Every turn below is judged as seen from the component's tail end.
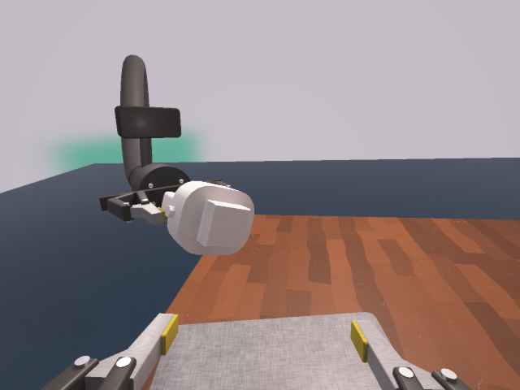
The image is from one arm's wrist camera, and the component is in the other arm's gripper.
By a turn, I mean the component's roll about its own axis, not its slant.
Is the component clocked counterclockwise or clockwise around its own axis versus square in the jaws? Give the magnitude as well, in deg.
Counterclockwise, 19.7 degrees
